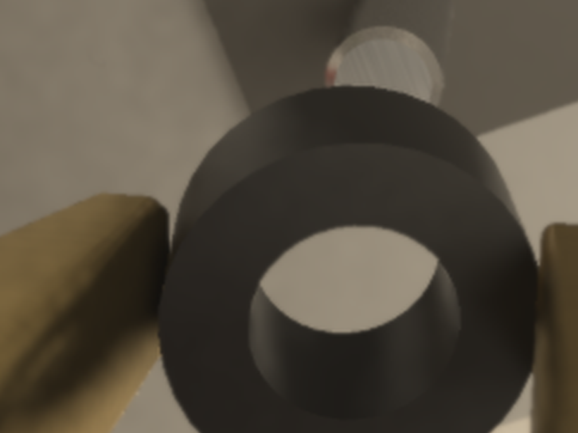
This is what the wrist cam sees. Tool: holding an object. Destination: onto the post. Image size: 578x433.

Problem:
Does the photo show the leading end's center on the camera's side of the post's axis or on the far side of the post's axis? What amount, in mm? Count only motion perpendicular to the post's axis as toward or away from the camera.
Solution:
far side, 0.6 mm
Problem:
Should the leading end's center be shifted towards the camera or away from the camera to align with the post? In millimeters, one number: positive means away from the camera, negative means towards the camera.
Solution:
-0.6
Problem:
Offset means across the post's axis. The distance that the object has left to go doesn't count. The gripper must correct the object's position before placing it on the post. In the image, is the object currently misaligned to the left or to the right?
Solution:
To the right
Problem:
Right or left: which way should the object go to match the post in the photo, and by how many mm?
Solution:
Left, 0.8 mm
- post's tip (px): (382, 86)
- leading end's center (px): (346, 246)
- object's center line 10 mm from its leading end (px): (353, 308)
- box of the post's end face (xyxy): [334, 39, 431, 132]
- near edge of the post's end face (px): (395, 41)
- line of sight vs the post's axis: 17.2°
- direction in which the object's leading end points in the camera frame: [-0.14, -0.24, 0.96]
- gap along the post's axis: 40.7 mm
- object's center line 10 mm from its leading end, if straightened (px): (331, 304)
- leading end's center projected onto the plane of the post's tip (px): (388, 93)
